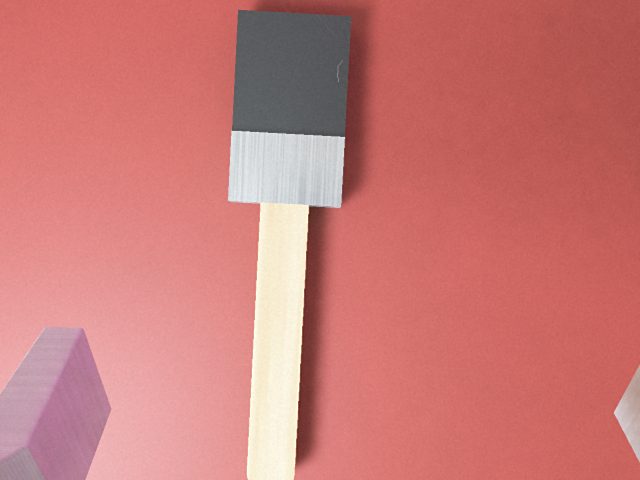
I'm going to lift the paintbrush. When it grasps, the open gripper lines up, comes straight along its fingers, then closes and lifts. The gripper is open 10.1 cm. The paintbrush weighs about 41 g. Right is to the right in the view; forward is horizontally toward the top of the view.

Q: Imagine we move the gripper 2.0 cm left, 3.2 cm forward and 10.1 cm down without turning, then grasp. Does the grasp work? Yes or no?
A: Yes
